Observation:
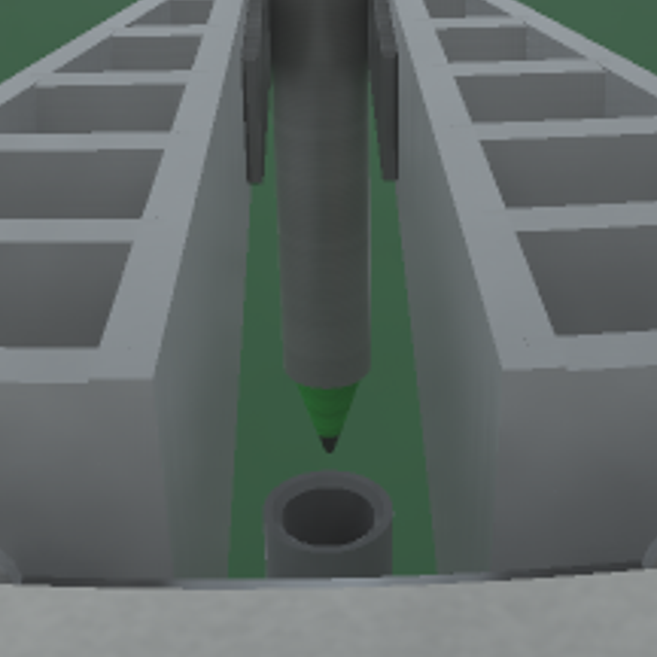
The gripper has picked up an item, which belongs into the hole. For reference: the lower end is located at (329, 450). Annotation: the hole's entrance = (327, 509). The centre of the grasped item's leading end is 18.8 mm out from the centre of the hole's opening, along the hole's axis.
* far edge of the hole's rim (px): (327, 481)
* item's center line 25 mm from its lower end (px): (326, 313)
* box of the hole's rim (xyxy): [280, 481, 374, 540]
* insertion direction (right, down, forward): [0.03, 0.95, 0.31]
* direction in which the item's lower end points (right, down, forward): [0.03, 0.95, 0.31]
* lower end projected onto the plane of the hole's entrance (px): (331, 541)

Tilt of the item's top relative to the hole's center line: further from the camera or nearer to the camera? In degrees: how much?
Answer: 0.0 degrees

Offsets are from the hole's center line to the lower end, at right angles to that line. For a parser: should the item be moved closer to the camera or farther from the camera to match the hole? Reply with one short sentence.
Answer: It should be moved farther from the camera.

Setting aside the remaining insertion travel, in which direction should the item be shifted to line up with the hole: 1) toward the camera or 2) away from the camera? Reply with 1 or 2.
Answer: 2
